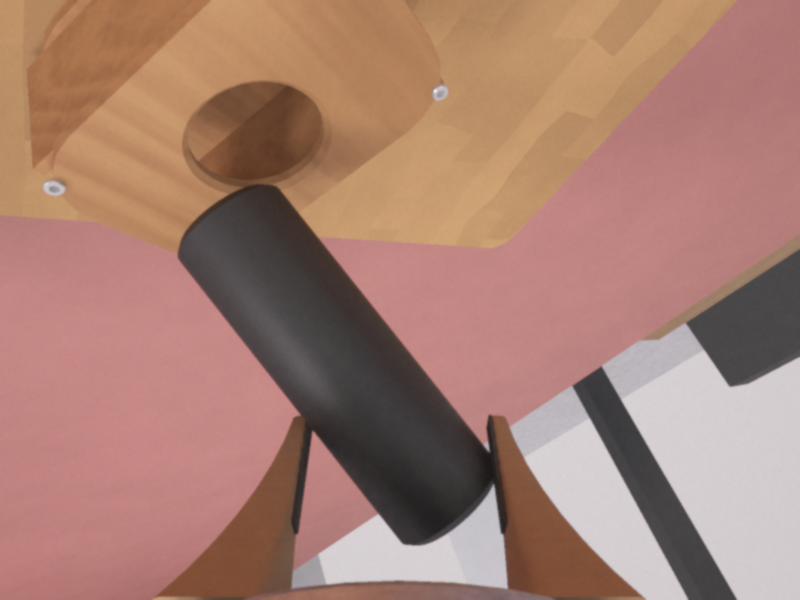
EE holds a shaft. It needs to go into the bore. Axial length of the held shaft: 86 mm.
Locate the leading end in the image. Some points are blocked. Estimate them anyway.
(225, 218)
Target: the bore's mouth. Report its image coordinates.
(260, 143)
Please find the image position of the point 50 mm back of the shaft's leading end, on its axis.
(356, 383)
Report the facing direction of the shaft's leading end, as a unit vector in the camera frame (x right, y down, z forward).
[-0.62, -0.78, 0.03]
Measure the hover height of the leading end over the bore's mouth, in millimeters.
18 mm
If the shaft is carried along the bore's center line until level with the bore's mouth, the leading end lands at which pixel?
(211, 164)
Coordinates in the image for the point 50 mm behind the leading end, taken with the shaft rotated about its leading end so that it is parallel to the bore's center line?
(276, 409)
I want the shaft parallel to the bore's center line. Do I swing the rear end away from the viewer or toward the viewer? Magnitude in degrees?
Toward, 22°
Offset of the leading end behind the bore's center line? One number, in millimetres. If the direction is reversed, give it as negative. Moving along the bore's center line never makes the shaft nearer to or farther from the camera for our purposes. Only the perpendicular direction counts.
3
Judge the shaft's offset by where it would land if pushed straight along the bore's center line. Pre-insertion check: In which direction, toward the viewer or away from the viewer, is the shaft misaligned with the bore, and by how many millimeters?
Away from the viewer, 3 mm
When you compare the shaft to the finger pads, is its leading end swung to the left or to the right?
Left
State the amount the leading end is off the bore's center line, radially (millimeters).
13 mm
